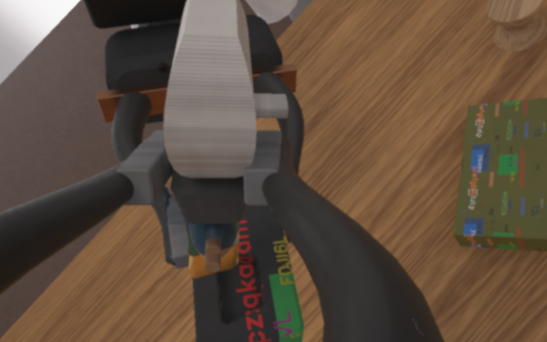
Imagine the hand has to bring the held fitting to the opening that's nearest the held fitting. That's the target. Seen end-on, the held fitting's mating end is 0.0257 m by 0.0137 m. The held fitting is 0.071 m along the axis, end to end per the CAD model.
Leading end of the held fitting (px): [214, 245]
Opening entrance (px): [239, 282]
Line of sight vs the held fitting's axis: 43 degrees
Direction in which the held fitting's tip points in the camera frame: [-0.09, 0.79, 0.61]
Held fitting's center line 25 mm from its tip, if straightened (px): [206, 193]
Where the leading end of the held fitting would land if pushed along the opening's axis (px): [220, 280]

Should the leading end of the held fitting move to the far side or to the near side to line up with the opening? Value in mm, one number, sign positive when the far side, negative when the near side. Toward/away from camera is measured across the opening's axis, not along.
-2.0

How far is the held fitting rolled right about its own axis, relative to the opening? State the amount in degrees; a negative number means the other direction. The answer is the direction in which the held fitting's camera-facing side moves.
-5

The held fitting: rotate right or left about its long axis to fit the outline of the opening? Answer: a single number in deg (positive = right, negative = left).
5

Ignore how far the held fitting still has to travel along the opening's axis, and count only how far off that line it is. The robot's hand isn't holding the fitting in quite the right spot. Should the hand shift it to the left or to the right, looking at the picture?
It should shift it to the right.

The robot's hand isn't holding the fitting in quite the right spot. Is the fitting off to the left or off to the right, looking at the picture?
It's off to the left.

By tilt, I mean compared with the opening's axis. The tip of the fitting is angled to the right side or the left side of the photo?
It is angled to the left side.

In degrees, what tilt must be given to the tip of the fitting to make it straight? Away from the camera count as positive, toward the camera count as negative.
+10°
